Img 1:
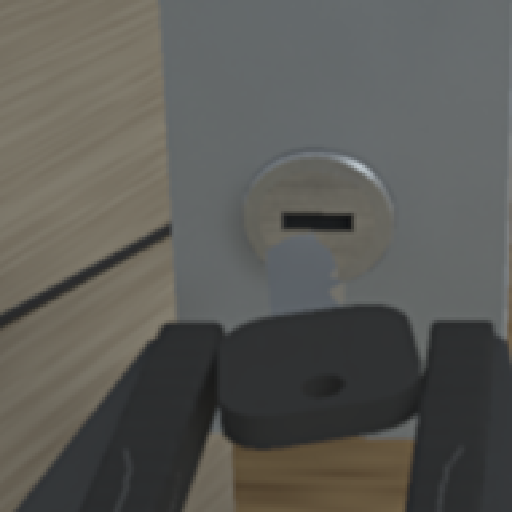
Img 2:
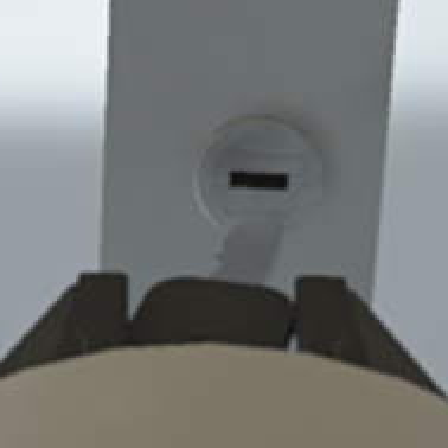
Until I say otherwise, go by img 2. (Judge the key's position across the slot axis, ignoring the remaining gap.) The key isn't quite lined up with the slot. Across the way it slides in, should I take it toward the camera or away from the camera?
toward

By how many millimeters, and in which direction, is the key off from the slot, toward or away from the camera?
3.0 mm away from the camera

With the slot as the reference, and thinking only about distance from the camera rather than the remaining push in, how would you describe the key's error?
Further from the camera than the target

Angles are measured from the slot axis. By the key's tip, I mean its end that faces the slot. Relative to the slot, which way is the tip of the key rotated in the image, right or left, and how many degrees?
Right, 14.8 degrees

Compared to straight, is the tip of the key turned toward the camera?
Yes

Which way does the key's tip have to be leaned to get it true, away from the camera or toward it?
Away

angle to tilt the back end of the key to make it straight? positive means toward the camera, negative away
+7.3°
